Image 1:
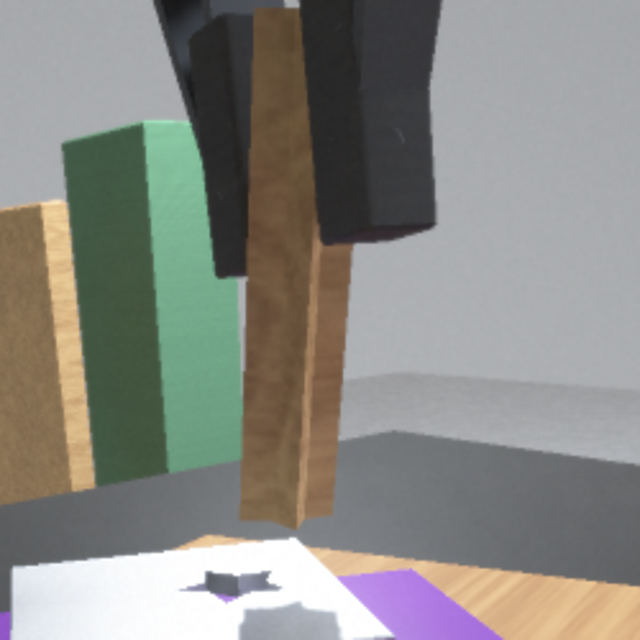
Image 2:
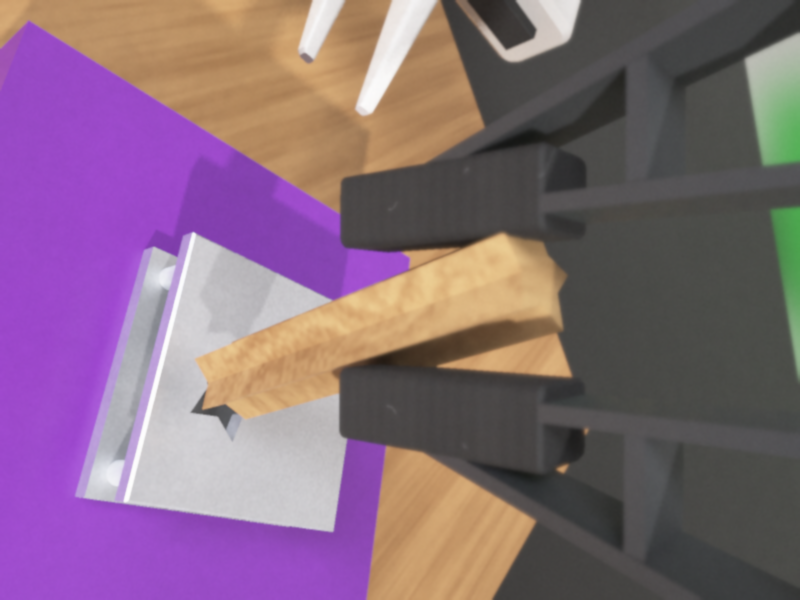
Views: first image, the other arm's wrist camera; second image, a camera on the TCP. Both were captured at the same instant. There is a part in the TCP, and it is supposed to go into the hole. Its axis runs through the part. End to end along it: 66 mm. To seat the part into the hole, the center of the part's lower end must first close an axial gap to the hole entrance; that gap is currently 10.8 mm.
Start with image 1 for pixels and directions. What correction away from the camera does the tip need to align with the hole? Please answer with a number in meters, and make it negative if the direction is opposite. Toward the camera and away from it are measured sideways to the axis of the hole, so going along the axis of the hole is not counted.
-0.002
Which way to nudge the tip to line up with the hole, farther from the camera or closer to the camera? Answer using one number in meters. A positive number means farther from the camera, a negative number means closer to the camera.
-0.002
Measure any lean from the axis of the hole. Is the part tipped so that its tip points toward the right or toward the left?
Its tip points toward the left.
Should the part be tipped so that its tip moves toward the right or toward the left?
Its tip should move toward the right.
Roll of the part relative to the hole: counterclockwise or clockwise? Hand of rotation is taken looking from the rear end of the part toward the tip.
Counterclockwise
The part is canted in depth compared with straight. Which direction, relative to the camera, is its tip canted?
Away from the camera
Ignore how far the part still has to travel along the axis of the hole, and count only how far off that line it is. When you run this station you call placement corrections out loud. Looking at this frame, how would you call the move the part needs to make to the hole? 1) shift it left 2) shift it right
1
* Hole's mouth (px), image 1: (234, 584)
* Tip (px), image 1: (282, 512)
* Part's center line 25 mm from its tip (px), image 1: (290, 348)
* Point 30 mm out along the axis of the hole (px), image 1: (224, 391)
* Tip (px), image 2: (228, 381)
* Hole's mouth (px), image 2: (229, 393)
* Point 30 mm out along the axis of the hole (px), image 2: (332, 385)
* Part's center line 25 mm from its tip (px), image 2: (317, 349)
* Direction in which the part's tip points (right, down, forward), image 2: [-0.74, 0.27, 0.62]
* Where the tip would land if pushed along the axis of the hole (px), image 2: (195, 384)
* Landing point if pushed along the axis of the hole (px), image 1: (284, 578)
